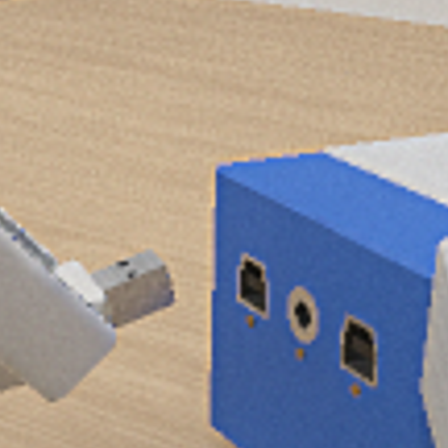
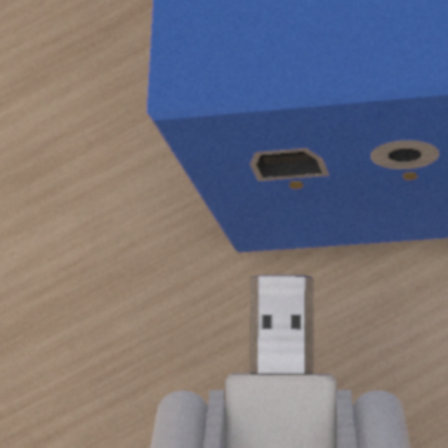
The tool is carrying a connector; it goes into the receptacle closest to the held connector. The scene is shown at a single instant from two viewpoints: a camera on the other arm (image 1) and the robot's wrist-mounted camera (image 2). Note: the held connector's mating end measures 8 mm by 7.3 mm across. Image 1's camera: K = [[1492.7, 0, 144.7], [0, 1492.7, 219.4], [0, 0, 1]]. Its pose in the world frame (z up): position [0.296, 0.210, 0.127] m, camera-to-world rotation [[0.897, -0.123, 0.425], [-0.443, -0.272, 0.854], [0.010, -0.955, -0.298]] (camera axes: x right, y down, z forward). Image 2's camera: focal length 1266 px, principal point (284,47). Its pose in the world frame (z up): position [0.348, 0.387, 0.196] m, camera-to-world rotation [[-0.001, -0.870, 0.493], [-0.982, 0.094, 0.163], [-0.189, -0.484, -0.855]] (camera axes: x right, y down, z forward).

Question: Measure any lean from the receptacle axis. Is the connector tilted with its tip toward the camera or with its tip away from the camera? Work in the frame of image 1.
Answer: It's tilted 9.5° with its tip toward the camera.
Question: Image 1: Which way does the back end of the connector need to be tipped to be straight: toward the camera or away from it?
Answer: The back end needs to be tipped toward the camera.
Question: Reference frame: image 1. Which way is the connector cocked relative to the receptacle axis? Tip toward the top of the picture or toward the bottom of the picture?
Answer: Up
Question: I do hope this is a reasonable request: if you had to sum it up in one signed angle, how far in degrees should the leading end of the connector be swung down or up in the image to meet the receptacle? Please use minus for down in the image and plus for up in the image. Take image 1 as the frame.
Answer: -13.4°
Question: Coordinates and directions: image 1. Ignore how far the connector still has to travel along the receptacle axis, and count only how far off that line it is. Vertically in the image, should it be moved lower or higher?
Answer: Lower
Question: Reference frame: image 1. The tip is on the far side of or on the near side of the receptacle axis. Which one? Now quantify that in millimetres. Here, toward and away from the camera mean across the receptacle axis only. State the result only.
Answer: Near side, 1.8 mm
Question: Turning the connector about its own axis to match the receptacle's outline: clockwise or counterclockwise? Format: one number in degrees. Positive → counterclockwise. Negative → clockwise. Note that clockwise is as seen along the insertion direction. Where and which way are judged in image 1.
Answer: 11.1
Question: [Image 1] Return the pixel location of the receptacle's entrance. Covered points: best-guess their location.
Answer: (252,284)
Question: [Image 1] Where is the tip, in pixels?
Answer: (162,273)
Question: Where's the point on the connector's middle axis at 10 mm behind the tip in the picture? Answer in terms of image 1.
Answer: (107,296)
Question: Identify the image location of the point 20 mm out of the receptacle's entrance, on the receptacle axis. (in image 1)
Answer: (147,301)
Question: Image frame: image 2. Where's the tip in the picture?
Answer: (281,276)
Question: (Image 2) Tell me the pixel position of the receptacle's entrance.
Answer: (287,164)
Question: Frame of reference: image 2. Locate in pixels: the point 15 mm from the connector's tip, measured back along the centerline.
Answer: (280,399)
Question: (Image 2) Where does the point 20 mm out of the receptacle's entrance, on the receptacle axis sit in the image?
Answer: (287,306)
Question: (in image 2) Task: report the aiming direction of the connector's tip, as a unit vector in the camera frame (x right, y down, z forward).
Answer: [0.01, -0.97, 0.23]
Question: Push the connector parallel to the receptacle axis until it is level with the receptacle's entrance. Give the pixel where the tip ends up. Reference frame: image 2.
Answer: (281,150)
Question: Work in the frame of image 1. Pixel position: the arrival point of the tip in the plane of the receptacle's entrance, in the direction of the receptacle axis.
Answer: (254,259)
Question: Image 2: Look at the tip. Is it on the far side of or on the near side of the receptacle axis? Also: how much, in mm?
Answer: Near side, 4.4 mm
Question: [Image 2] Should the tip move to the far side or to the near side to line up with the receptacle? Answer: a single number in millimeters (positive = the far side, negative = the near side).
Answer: 4.4
